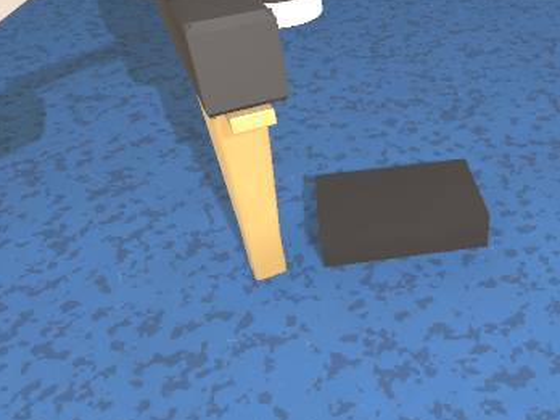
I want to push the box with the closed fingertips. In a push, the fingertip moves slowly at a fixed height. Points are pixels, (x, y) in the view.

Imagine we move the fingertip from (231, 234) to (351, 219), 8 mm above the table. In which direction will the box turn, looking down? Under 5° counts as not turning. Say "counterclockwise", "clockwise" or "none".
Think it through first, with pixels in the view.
In the view, it goes mostly right.
The center of mass is at (398, 209).
The push's line passes through the center of mass.
Pushing right, through the center of mass, slides it with almost no turn.
Answer: none
